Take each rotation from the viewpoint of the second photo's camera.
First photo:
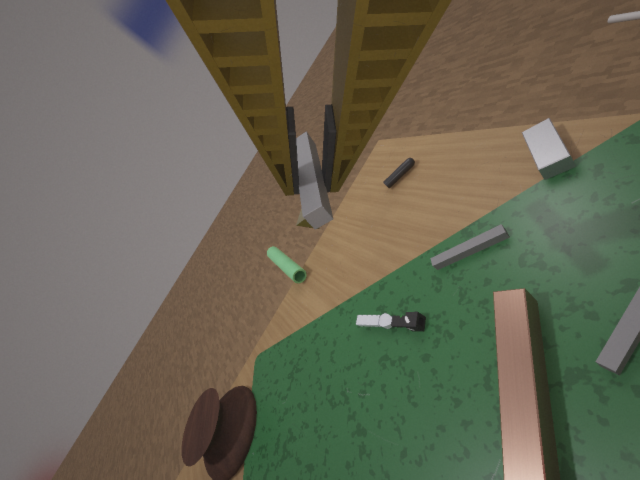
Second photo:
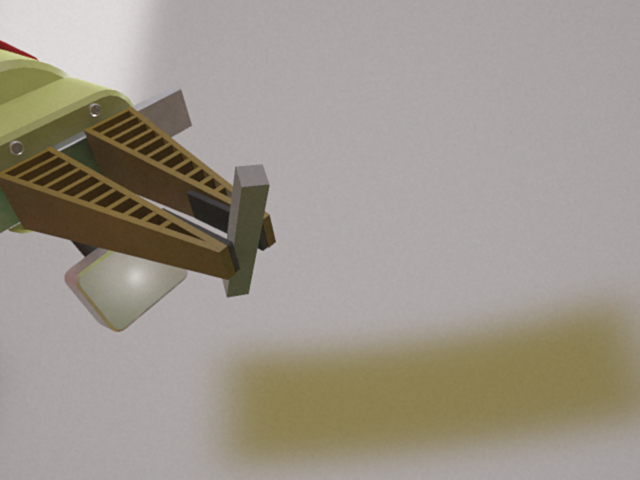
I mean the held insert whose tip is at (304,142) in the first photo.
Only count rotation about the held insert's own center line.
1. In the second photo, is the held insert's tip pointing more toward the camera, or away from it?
Toward
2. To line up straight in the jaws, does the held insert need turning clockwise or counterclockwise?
Counterclockwise
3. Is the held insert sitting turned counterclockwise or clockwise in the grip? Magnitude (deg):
Clockwise, 32°
